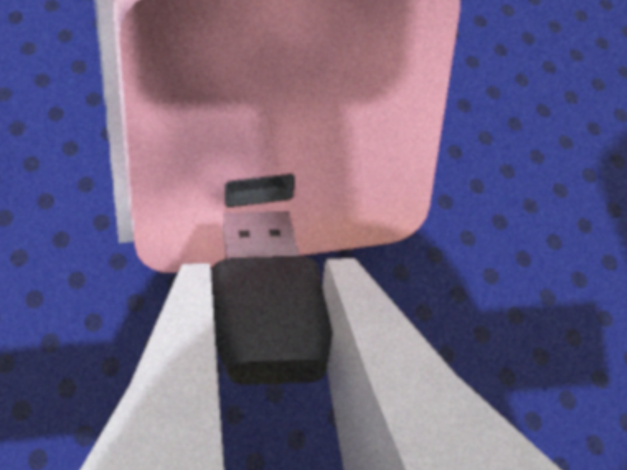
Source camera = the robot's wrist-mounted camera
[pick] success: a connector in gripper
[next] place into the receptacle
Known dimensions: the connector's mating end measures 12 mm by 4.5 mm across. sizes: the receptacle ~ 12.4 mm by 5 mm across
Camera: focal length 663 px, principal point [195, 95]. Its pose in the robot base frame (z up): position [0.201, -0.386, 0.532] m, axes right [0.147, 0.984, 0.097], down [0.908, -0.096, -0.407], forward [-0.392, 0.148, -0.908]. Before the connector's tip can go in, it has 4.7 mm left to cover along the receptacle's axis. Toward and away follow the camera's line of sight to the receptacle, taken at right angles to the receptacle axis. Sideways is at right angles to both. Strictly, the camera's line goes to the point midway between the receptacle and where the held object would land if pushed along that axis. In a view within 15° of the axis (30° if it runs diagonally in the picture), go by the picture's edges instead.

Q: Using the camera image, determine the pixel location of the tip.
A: [255, 220]
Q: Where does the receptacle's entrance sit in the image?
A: [259, 190]
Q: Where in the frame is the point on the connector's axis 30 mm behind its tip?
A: [276, 365]
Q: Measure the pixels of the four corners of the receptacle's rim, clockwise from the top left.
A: [227, 183], [292, 175], [291, 197], [227, 205]
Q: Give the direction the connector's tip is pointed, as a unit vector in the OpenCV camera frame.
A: [-0.02, -0.54, 0.84]
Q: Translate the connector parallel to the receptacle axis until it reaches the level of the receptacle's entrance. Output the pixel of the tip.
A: [249, 205]
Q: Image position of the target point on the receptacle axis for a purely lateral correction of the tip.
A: [266, 204]
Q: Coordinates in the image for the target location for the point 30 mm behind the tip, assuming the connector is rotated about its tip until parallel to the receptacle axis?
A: [310, 344]
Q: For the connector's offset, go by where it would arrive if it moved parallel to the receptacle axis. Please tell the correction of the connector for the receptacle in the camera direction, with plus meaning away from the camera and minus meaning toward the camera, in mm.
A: -2 mm
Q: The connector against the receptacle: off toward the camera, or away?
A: away
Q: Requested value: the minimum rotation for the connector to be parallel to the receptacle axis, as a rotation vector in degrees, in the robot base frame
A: [-6, -7, 7]
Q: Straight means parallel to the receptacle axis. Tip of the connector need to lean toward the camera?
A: No
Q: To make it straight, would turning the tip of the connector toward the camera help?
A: No
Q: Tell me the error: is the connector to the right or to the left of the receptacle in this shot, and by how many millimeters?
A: To the left, 3 millimeters
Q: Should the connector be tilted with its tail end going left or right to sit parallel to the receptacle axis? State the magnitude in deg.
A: Right, 11°
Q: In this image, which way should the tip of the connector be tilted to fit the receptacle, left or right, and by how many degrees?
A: Left, 11 degrees
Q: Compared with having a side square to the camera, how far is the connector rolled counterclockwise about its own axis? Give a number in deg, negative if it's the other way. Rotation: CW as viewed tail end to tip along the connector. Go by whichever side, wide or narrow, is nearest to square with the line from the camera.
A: -8
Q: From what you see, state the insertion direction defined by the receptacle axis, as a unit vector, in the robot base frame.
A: [-0.76, 0.00, -0.66]
